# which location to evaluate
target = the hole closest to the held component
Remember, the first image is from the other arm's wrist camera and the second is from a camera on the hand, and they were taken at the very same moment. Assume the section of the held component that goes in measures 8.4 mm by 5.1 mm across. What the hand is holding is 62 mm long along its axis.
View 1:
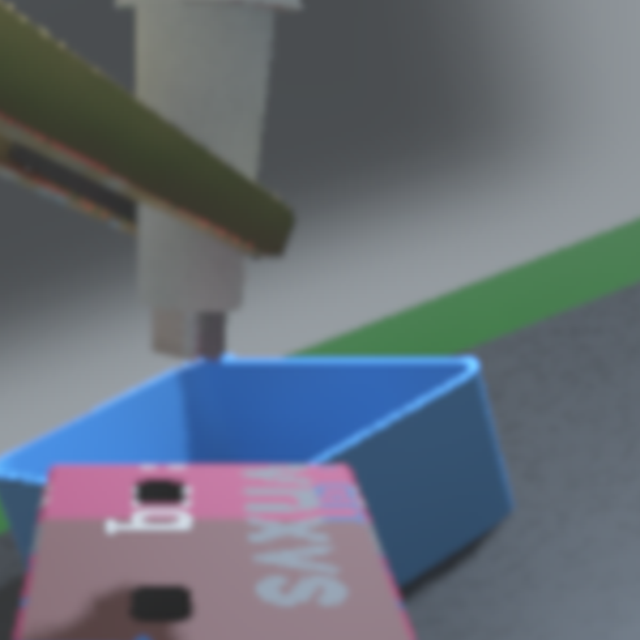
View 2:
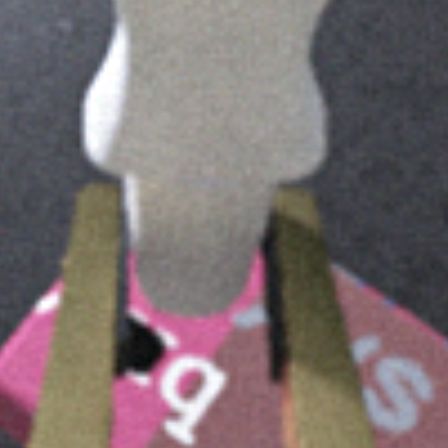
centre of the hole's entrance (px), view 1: (159, 491)
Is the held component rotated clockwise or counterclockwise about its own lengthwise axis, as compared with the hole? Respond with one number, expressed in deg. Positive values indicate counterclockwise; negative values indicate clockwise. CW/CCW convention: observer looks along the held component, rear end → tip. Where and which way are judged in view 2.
35
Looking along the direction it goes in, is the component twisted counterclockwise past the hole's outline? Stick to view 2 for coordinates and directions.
Yes.
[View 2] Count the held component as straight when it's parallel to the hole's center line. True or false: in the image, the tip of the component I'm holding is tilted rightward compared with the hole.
True
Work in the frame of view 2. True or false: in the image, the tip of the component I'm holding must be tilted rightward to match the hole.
False
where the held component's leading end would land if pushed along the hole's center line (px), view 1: (185, 506)
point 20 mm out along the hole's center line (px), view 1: (161, 311)
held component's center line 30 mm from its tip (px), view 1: (203, 43)
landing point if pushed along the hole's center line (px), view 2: (175, 346)
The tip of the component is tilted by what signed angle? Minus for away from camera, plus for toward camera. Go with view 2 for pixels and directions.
+4°
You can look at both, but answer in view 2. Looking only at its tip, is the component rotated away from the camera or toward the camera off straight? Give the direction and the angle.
Toward the camera, 4°
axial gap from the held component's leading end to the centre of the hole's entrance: 17 mm
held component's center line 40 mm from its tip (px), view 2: (210, 78)
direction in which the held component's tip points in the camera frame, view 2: [-0.03, 0.53, 0.85]
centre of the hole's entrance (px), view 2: (126, 339)
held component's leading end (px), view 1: (187, 355)
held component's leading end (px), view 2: (190, 294)
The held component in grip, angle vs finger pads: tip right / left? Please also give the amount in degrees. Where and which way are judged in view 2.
0 deg
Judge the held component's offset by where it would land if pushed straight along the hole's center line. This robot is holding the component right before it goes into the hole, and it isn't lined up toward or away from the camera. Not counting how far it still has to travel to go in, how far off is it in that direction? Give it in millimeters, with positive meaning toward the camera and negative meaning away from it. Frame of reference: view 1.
+5 mm
